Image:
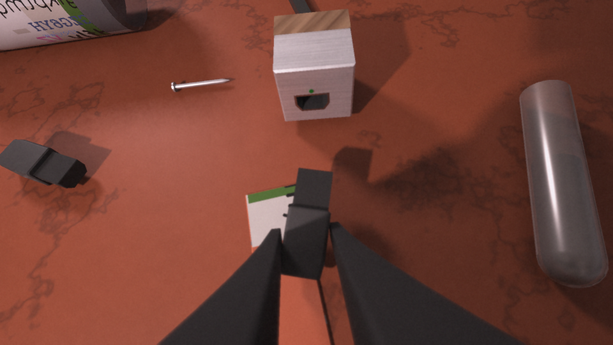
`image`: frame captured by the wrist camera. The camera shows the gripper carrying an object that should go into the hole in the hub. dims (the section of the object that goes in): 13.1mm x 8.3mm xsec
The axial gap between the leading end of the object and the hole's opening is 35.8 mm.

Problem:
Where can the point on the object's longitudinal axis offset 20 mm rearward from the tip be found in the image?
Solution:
[308, 224]

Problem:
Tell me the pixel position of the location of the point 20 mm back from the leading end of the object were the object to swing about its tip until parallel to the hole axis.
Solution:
[318, 222]

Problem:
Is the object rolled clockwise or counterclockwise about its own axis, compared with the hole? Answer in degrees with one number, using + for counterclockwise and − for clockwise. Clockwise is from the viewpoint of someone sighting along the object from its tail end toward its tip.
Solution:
-3

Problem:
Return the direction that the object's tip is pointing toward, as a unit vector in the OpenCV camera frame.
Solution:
[0.15, -0.94, 0.32]

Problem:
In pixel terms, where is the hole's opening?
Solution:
[312, 102]

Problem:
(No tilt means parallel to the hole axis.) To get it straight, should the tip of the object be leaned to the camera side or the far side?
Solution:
Lean it 9° to the far side.

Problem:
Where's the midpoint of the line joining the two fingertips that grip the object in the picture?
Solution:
[305, 232]

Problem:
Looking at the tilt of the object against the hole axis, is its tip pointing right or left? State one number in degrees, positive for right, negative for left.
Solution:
+11

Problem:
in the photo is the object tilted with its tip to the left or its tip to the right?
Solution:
right

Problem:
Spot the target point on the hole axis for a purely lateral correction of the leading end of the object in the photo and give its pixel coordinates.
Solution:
[315, 173]

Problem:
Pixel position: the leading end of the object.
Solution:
[316, 173]

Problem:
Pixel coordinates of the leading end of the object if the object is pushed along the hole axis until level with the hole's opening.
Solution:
[312, 102]
